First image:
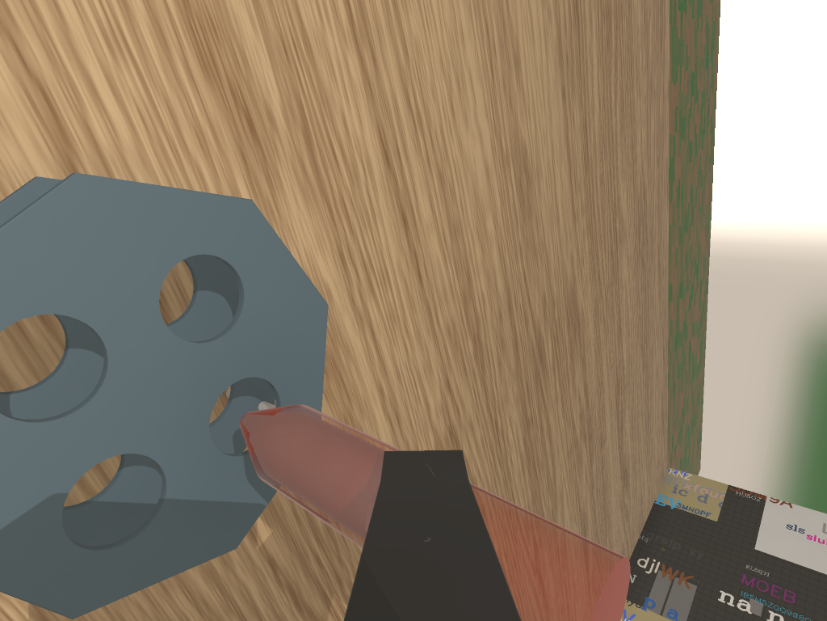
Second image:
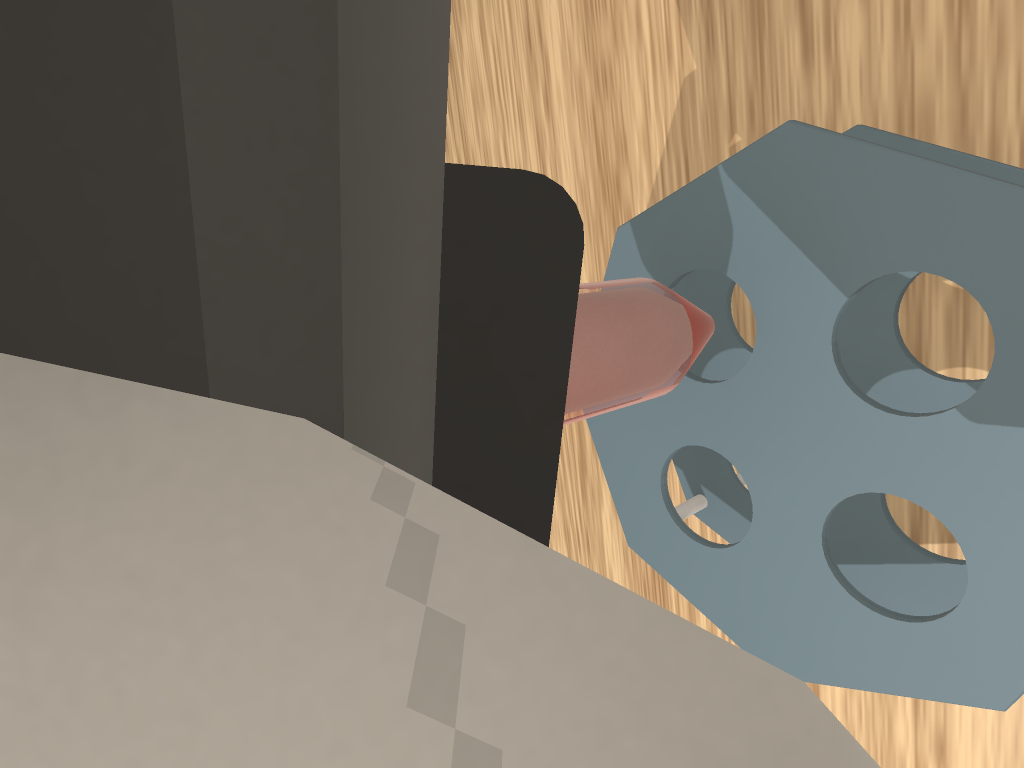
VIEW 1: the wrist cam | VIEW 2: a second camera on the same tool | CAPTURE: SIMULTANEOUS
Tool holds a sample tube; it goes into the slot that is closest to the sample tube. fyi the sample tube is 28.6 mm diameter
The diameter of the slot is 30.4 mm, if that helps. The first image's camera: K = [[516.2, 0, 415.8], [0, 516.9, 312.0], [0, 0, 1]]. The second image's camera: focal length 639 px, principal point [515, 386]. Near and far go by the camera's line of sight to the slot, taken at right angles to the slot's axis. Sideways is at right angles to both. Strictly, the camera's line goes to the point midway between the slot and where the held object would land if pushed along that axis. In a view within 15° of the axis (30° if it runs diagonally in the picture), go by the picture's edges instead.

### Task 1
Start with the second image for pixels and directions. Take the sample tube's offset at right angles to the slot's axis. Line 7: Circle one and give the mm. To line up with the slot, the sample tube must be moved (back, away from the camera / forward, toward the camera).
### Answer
Back, away from the camera, 1 mm
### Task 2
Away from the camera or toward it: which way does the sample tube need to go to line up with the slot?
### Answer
away
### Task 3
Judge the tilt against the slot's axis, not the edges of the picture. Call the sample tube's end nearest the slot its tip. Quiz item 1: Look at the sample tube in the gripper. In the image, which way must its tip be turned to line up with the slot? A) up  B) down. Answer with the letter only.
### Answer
A
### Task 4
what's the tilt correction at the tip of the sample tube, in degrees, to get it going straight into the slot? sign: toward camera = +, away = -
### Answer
+2°
